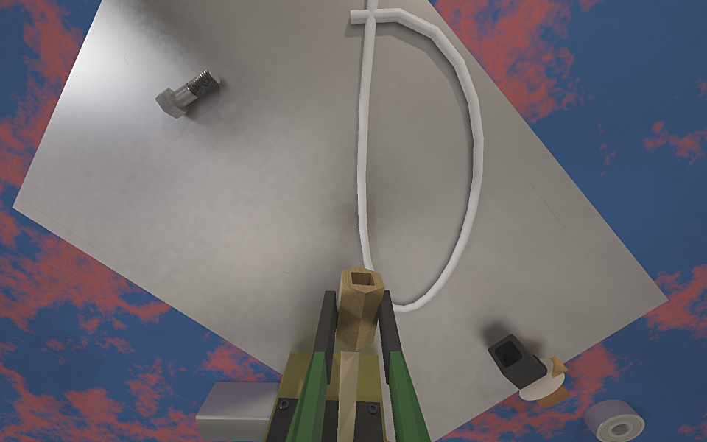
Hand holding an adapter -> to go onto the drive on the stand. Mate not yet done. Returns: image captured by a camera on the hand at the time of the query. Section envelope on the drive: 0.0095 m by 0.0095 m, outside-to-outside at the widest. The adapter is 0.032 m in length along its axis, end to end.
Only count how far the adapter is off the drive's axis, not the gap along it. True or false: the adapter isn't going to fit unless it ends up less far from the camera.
False
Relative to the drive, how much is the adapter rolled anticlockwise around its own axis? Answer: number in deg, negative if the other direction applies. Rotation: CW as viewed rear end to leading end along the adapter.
5
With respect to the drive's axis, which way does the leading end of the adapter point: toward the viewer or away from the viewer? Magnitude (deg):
0°
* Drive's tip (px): [350, 343]
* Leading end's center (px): [353, 333]
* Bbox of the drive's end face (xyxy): [341, 336, 360, 352]
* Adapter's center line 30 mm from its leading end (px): [362, 281]
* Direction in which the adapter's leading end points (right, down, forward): [-0.13, 0.94, 0.33]
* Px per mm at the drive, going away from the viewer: 1.6
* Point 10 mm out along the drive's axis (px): [351, 328]
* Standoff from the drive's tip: 0.77 cm
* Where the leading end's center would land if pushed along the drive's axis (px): [352, 345]
